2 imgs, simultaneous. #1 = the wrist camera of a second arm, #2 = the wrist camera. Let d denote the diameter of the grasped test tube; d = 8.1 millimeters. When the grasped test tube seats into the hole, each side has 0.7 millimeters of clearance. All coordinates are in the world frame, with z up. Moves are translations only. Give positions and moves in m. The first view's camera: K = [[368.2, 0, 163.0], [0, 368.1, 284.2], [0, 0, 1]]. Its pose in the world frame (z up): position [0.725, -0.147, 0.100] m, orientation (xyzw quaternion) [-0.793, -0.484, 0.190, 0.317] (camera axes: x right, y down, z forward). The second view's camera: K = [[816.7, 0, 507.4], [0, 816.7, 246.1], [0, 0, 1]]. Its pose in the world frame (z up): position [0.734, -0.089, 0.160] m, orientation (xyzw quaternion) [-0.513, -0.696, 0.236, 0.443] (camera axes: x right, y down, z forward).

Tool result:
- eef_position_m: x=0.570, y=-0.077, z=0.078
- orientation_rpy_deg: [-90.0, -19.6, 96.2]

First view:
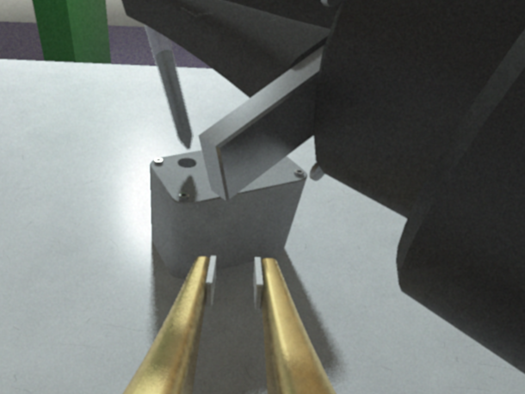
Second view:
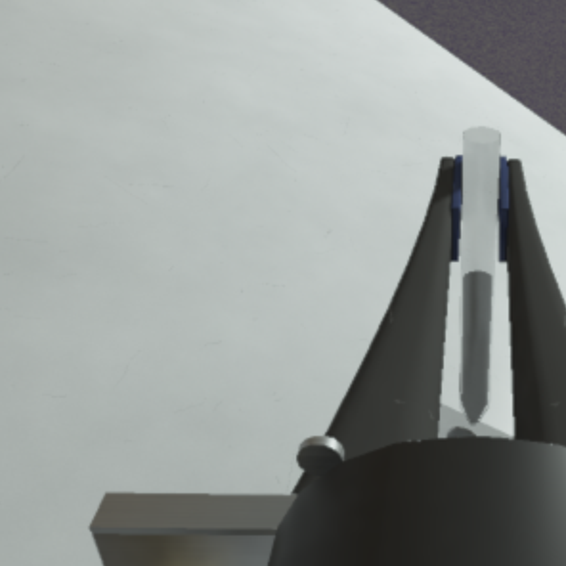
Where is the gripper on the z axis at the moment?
0.078 m

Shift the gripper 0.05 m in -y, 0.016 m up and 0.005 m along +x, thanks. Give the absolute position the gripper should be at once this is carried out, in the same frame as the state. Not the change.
x=0.575, y=-0.127, z=0.094
